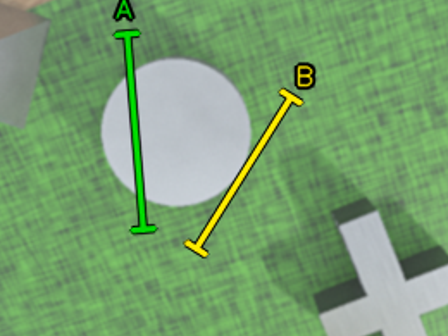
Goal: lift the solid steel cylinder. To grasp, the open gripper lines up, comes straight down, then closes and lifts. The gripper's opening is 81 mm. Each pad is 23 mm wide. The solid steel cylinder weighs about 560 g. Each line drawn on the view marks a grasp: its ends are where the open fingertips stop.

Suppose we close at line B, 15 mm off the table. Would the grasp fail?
Yes.
